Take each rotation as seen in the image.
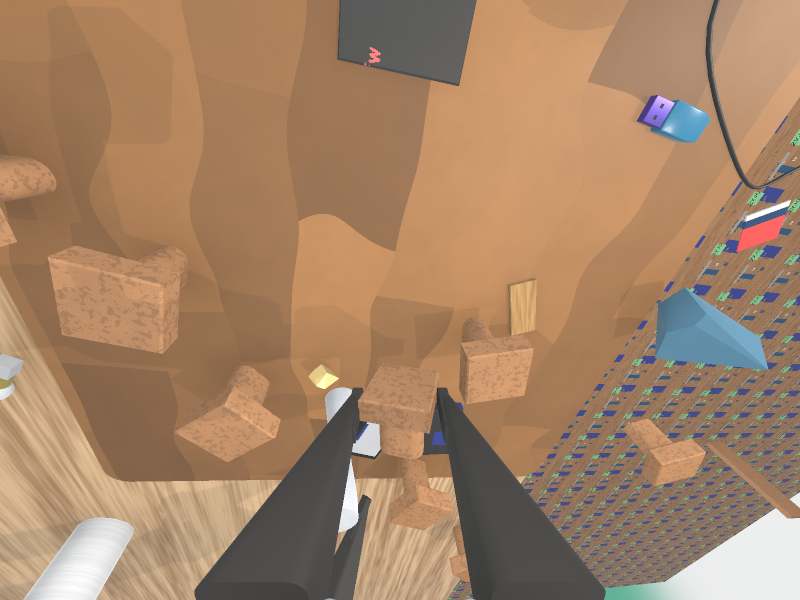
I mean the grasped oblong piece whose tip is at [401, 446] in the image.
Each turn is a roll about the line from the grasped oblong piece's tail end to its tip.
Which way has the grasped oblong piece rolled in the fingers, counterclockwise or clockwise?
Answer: clockwise
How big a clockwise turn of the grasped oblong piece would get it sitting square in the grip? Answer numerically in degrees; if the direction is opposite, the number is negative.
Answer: -14
